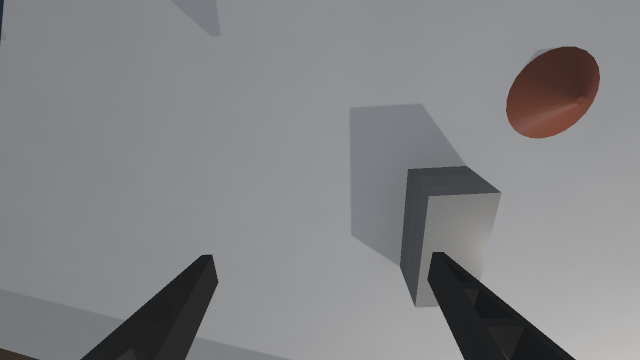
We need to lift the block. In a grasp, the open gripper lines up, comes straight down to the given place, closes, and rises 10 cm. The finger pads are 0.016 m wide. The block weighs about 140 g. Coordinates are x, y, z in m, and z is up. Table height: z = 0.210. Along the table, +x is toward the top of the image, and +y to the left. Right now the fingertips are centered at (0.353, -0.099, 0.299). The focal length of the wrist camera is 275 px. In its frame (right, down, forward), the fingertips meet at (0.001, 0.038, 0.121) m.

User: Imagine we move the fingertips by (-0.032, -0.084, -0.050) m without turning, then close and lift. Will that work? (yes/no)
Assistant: yes

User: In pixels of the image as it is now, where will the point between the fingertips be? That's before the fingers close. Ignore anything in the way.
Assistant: (450, 251)

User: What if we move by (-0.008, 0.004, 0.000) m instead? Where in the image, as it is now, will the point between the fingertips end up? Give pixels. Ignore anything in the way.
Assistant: (314, 281)

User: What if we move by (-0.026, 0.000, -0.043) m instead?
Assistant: (321, 251)

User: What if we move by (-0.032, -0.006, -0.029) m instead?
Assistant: (332, 274)

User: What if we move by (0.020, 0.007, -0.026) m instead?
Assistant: (308, 198)
